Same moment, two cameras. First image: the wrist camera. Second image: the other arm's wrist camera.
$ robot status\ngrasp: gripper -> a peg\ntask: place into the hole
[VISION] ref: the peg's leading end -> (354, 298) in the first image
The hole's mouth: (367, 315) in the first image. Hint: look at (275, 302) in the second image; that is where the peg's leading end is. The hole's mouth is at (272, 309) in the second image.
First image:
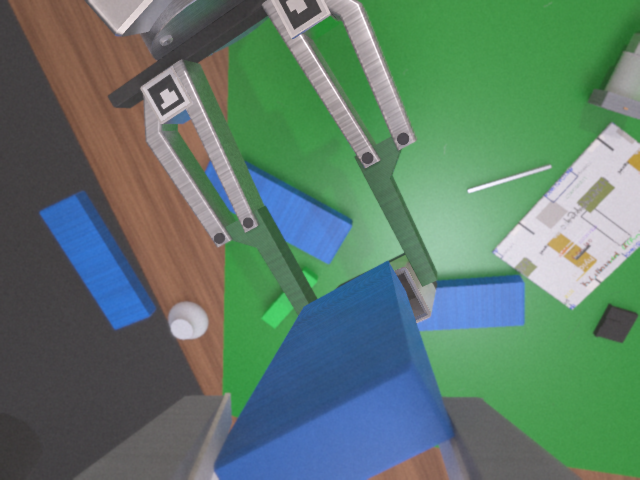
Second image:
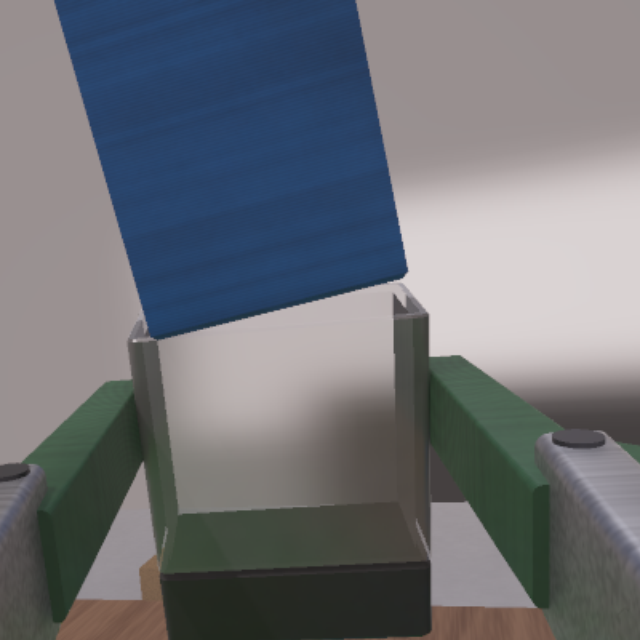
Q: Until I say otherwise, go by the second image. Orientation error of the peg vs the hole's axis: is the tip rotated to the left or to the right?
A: Right

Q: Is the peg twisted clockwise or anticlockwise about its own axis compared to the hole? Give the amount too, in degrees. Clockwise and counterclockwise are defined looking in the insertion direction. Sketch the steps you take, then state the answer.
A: Across its tip, its midline runs from (162, 331) to (393, 272)
Matched to the hole, that would run from (162, 330) to (394, 273)
So it's rolled about 1° anticlockwise
Answer: Anticlockwise, 1°

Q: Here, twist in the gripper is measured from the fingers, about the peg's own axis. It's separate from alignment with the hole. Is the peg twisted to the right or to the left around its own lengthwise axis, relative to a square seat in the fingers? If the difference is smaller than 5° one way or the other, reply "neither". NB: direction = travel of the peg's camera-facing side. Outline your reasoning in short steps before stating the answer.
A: Across its tip, its midline runs from (162, 331) to (393, 272)
Square in the fingers, that would run from (180, 316) to (389, 286)
So it's rolled about 29° to the right
Answer: Right

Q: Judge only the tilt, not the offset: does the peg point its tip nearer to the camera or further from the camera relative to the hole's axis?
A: Nearer

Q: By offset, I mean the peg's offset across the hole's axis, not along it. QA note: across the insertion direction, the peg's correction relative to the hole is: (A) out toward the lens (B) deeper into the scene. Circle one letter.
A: B
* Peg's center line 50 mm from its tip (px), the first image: (348, 334)
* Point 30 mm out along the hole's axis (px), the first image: (351, 338)
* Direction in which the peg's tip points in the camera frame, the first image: [0.10, -0.09, 0.99]
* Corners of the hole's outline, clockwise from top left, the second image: (153, 307), (392, 285), (412, 311), (141, 335)
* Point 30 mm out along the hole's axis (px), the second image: (257, 115)
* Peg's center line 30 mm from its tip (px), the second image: (226, 99)
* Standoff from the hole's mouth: 3.2 mm
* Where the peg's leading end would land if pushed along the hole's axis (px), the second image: (276, 323)
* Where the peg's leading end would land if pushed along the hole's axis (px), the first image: (355, 296)

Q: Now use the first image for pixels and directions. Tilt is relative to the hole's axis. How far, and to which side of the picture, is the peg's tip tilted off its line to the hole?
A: 9° to the left
